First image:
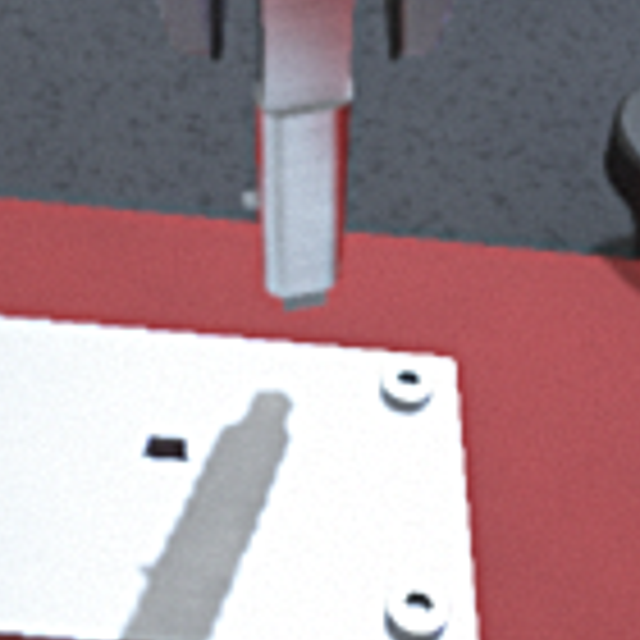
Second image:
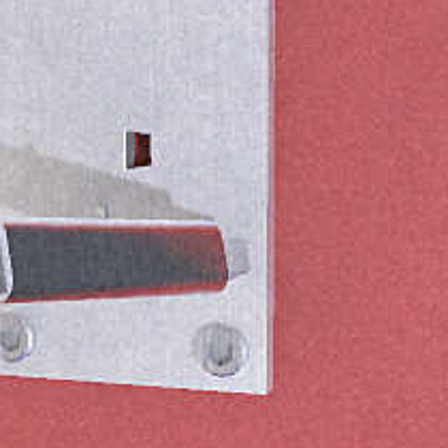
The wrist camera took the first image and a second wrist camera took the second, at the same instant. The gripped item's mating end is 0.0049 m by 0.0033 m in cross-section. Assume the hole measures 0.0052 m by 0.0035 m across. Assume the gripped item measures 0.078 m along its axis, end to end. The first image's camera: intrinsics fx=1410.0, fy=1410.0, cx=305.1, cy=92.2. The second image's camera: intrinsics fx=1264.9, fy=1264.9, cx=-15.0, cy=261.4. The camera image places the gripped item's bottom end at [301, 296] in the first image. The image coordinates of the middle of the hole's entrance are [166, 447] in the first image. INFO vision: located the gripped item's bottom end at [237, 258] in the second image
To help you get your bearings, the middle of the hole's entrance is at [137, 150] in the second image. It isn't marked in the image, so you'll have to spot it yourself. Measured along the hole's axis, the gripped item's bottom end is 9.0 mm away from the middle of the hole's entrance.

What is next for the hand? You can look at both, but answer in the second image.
Swing the gripped item's rear end 8° down in the image and 21° closer to the camera, pivoting on its tip. Roll it 15° clockwise, as seen from its rear end. Move the gripped item 15.9 mm up in the image and 13.0 mm farther from the camera. Then push it straight in.
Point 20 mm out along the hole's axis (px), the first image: [176, 306]
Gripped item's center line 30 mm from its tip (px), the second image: [64, 259]
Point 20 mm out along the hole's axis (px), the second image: [81, 153]
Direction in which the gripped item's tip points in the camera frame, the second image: [0.74, -0.01, 0.67]
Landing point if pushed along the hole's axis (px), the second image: [256, 251]
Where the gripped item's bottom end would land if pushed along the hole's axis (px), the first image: [293, 354]
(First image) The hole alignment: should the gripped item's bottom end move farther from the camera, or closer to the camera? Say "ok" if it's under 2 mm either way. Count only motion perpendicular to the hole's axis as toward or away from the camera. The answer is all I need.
Closer
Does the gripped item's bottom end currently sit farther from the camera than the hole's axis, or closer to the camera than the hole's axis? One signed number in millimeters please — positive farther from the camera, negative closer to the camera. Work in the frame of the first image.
+15.9
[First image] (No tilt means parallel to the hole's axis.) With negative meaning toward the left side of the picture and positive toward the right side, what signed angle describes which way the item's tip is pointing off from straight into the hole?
+4°
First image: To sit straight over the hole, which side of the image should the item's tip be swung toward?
Left
